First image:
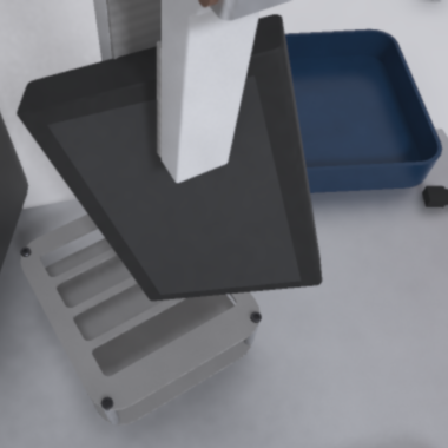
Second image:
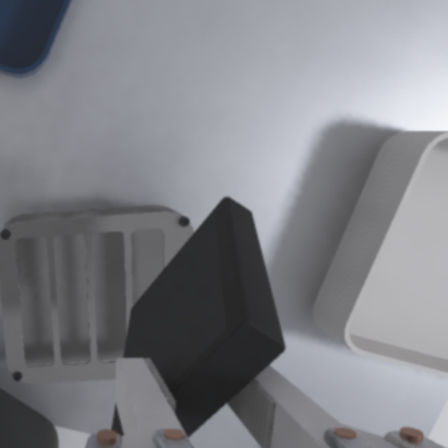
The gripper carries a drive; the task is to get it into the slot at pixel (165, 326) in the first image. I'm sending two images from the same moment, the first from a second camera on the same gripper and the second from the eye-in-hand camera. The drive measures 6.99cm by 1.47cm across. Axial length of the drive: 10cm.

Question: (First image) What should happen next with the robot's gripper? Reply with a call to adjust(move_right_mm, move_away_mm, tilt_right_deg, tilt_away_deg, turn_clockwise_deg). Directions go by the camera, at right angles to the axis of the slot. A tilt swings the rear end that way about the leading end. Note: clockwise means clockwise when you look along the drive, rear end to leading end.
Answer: adjust(-26.8, -5.8, 18, -3, -35)

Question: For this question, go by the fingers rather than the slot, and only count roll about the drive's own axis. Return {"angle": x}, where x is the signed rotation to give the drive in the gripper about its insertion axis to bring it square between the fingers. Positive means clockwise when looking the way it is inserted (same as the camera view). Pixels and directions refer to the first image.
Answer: {"angle": -29}

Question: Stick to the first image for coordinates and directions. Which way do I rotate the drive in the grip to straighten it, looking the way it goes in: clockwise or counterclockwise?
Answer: counterclockwise

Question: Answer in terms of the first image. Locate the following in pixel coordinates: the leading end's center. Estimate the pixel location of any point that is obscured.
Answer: [230, 278]

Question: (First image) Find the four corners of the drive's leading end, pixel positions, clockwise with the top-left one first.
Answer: [153, 273], [318, 254], [321, 284], [149, 301]

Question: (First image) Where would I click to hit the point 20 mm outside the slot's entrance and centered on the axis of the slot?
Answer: [164, 307]

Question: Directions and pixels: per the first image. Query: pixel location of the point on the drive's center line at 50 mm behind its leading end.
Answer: [196, 197]

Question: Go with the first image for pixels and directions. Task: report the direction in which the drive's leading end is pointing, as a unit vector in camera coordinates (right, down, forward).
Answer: [0.33, 0.53, 0.78]

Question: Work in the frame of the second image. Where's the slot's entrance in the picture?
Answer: [148, 296]

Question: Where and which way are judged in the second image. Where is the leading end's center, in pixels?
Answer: [187, 265]

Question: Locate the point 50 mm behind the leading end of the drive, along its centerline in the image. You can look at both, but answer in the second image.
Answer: [187, 323]

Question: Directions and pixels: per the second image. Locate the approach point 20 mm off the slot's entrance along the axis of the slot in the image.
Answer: [155, 307]

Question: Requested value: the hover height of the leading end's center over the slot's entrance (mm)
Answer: 38.9 mm

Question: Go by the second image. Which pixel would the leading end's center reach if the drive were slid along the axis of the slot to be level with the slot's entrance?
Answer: [169, 248]

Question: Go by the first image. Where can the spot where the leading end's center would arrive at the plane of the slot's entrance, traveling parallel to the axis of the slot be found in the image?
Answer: [223, 319]
